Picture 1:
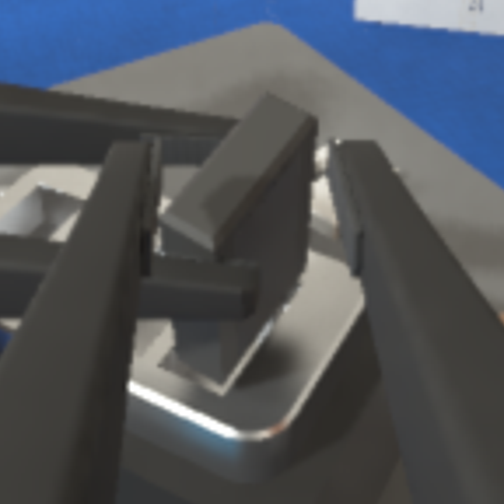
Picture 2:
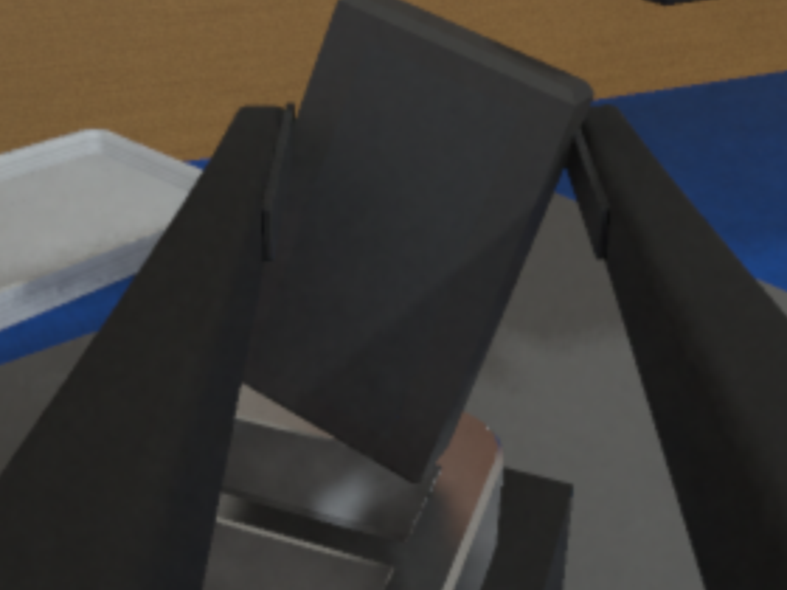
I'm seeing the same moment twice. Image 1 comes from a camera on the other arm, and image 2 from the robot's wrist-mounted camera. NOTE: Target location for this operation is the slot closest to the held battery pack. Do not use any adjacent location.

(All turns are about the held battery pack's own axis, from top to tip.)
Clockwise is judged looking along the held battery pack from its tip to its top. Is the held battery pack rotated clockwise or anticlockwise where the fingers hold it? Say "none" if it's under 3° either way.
anticlockwise

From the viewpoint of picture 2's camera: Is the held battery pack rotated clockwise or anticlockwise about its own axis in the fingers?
clockwise

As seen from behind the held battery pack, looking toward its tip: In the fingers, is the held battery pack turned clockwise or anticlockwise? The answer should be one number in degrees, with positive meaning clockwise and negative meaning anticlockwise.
23
